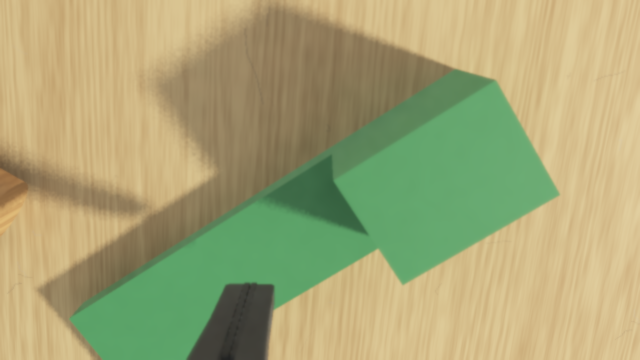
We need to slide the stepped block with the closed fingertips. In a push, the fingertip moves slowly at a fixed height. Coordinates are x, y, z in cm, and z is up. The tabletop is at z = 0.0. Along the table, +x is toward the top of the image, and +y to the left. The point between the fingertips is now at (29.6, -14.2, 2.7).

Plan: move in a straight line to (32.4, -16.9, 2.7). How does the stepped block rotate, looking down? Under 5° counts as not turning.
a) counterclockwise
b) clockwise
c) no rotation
c

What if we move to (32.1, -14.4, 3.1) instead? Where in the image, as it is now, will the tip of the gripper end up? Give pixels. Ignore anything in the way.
(254, 200)
